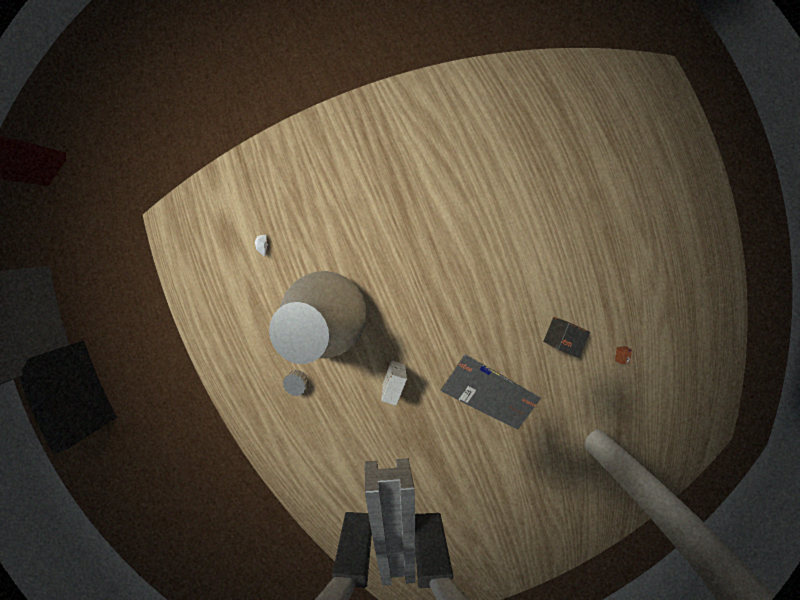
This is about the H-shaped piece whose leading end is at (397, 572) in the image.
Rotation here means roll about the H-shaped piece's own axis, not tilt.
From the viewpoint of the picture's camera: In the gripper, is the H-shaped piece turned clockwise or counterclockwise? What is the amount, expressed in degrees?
5° counterclockwise
